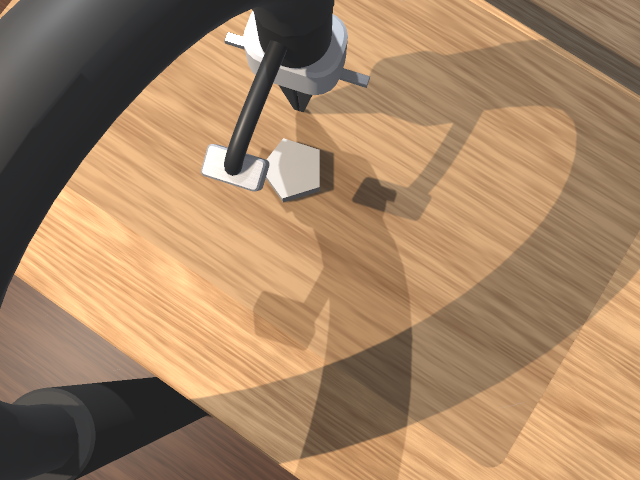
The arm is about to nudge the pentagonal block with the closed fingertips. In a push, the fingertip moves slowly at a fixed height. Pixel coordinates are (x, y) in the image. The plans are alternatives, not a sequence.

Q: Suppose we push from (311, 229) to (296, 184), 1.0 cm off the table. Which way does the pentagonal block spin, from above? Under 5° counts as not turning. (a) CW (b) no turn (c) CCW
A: b

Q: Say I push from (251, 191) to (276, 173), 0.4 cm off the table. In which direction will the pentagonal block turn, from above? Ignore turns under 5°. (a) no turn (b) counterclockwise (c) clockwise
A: c

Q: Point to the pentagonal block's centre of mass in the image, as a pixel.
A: (293, 170)

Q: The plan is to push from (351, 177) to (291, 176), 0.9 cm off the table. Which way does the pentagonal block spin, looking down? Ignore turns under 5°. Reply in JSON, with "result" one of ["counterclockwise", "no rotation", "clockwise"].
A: {"result": "clockwise"}

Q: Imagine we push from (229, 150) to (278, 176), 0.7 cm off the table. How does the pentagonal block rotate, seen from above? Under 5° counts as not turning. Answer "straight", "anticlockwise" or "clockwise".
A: anticlockwise

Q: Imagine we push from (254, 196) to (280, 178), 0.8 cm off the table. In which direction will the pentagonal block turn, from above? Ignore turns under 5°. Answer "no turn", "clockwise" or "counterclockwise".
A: no turn

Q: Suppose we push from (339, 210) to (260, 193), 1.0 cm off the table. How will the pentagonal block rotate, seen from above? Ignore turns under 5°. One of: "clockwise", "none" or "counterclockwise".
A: clockwise

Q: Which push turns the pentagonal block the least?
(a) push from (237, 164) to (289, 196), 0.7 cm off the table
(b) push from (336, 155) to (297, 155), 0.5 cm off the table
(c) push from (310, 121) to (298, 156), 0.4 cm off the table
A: (c)

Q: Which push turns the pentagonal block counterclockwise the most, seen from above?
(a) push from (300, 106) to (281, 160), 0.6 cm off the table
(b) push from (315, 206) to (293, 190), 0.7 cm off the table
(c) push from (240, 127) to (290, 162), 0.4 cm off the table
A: (a)
